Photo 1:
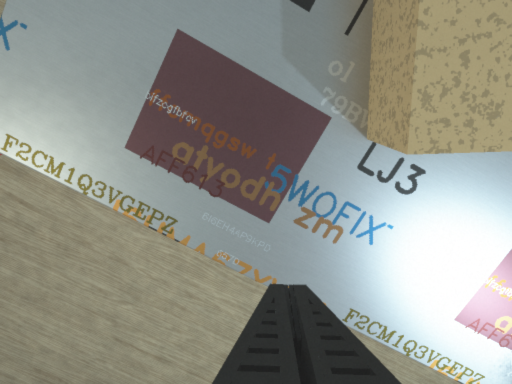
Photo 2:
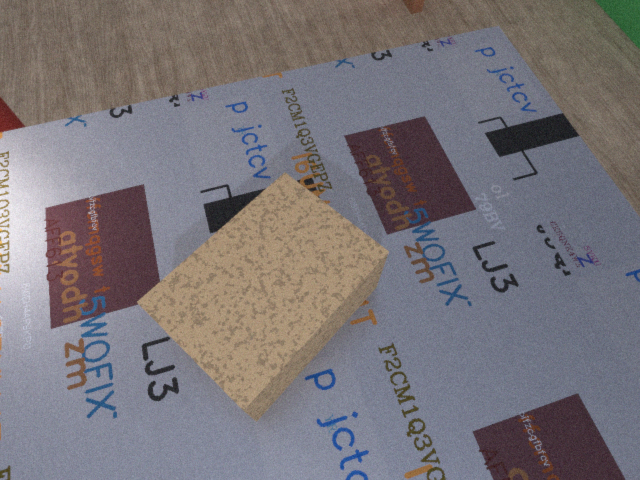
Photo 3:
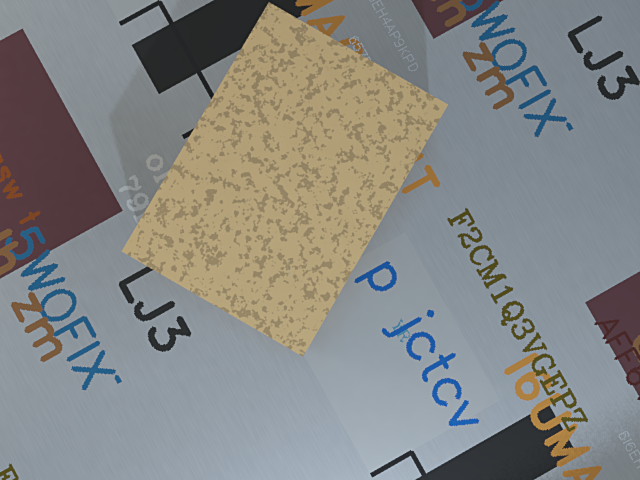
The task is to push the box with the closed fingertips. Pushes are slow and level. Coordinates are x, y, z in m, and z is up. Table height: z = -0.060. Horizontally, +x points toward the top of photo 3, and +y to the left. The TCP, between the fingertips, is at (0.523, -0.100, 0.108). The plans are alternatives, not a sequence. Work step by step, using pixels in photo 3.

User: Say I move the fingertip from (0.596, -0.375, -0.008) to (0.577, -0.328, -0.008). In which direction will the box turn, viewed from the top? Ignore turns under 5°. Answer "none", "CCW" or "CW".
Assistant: Center of mass: (287, 185)
Path: (482, 105) to (398, 138)
The line of the push goes through the center of mass.
The fingertip meets that side 52° from head-on, so it slides along it, and the force ends up right of the center of mass.
That turns it counterclockwise.
Answer: CCW

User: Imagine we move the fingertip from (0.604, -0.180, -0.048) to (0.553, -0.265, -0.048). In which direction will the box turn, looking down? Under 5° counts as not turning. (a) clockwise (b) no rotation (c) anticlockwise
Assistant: Center of mass: (287, 185)
Path: (146, 105) to (287, 188)
Looking along the push, its line passes 0.001 m left of the center of mass.
That leaves almost no lever to turn it.
Answer: b

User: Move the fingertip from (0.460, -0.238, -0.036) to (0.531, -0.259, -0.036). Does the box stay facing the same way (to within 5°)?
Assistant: Center of mass: (287, 185)
Path: (239, 346) to (276, 224)
Looking along the push, its line passes 0.001 m left of the center of mass.
That leaves almost no lever to turn it.
Answer: Yes.

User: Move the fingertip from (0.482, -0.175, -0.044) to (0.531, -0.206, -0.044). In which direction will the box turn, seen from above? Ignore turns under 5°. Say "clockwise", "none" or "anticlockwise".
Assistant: Center of mass: (287, 185)
Path: (135, 308) to (188, 225)
Looking along the push, its line passes 0.039 m left of the center of mass.
Pushing on the left turns it clockwise.
Answer: clockwise

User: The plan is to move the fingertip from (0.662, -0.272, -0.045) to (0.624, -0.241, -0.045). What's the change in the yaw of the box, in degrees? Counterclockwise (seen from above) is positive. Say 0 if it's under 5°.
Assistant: Center of mass: (287, 185)
Path: (299, 8) to (247, 71)
Looking along the push, its line passes 0.064 m right of the center of mass.
Pushing on the right turns it counterclockwise.
Answer: 15

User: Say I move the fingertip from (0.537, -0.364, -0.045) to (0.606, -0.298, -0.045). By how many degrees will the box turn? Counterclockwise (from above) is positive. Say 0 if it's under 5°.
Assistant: Center of mass: (287, 185)
Path: (454, 215) to (342, 99)
Looking along the push, its line passes 0.061 m right of the center of mass.
Pushing on the right turns it counterclockwise.
Answer: 40
